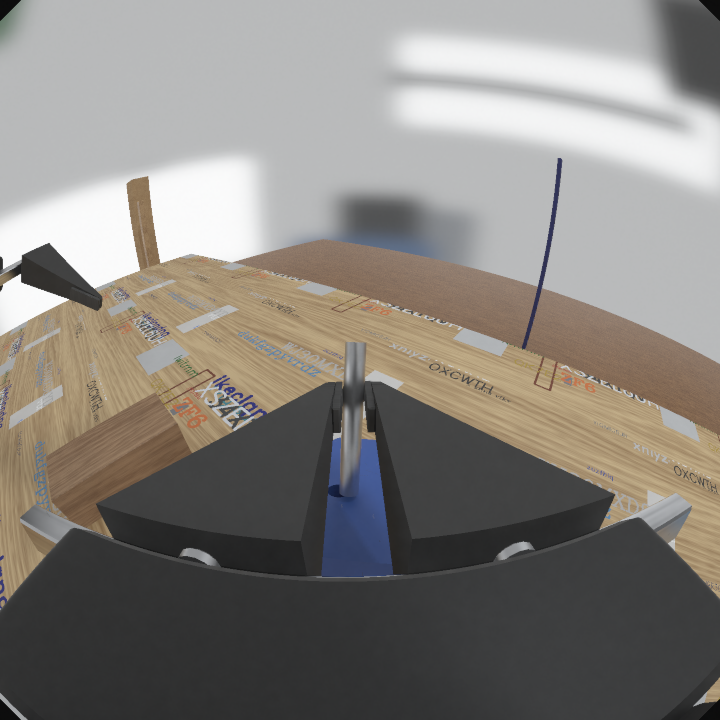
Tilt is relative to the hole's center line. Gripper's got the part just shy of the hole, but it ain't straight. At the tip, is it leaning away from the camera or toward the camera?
Toward

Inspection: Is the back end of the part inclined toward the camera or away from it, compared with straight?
The back end is inclined 8° away from the camera.

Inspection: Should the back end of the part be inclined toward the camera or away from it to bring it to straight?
The back end should be inclined 8° toward the camera.

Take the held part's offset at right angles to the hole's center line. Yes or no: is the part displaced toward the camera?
Yes

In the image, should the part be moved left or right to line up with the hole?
Left

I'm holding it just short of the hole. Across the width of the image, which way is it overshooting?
To the right.

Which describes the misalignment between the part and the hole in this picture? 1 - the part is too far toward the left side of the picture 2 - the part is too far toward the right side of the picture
2
